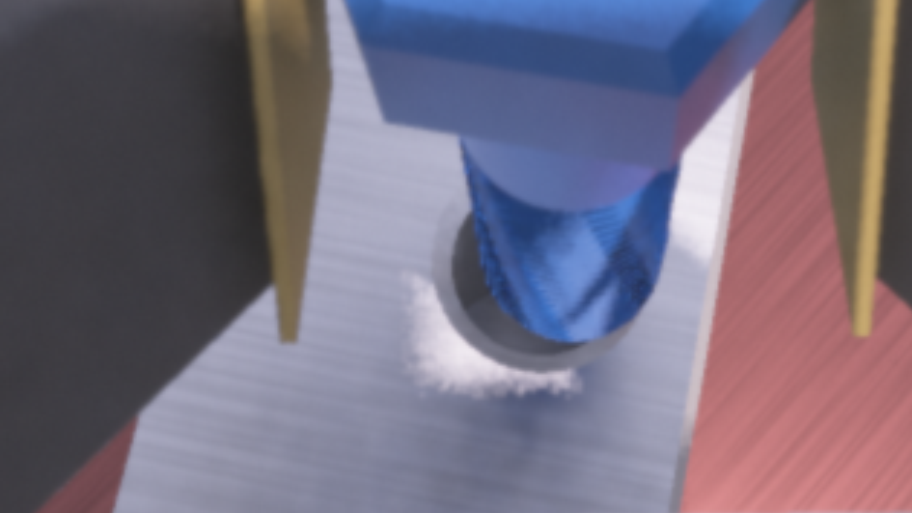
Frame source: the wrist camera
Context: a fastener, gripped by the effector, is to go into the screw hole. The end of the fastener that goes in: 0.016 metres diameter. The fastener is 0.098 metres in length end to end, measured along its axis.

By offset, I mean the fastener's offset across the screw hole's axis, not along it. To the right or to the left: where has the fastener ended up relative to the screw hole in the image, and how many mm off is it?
To the right, 2 mm
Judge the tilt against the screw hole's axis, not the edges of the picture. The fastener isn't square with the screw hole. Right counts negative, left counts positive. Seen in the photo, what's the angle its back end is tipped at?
4°
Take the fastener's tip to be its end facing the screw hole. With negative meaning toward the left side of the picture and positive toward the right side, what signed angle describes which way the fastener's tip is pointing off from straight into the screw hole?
+4°
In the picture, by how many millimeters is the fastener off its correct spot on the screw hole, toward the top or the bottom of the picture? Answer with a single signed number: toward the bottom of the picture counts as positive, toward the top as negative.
+4 mm
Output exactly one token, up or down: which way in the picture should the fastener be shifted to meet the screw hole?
up
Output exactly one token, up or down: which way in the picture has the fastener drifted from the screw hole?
down
